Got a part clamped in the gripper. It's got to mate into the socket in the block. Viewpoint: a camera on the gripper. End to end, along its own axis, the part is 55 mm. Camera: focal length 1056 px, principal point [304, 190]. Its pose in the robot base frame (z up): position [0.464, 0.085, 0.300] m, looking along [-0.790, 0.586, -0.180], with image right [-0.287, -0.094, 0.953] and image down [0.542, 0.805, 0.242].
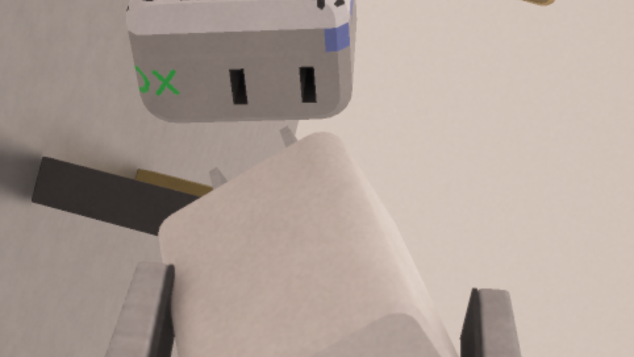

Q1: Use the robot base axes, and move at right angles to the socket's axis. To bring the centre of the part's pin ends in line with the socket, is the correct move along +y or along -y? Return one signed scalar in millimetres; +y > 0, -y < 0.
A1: +4.5
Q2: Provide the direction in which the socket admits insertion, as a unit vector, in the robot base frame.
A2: [-0.98, 0.00, -0.22]
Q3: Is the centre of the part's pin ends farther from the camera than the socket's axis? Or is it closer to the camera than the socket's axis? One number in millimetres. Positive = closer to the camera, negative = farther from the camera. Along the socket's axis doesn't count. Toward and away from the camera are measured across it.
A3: +4.5
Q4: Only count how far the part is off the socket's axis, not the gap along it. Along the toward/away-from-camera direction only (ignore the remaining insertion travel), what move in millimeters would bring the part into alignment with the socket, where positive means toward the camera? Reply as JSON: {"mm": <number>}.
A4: {"mm": -4.5}
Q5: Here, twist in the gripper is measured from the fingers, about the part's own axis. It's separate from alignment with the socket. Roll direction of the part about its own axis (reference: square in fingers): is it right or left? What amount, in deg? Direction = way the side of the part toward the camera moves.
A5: Left, 31 degrees
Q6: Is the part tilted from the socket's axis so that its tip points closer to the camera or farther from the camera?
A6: Farther
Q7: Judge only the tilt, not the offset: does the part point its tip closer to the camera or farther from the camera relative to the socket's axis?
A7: Farther
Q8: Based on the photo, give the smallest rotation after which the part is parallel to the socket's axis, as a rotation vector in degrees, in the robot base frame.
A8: [-1, 16, 3]
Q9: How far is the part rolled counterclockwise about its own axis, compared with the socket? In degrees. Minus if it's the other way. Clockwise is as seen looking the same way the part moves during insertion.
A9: +24
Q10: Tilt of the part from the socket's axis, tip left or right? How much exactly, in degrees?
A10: Left, 15 degrees
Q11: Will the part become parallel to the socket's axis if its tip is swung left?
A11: No
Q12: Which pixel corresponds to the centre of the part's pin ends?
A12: [257, 161]
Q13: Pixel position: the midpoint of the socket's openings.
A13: [273, 86]
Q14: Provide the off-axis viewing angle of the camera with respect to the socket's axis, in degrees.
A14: 31 degrees
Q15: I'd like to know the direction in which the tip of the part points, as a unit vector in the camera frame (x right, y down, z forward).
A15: [-0.21, -0.55, 0.81]
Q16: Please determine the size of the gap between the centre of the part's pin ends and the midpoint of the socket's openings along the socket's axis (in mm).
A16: 31.0 mm
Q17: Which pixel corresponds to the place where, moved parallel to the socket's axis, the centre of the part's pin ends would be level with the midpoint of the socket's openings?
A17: [275, 64]
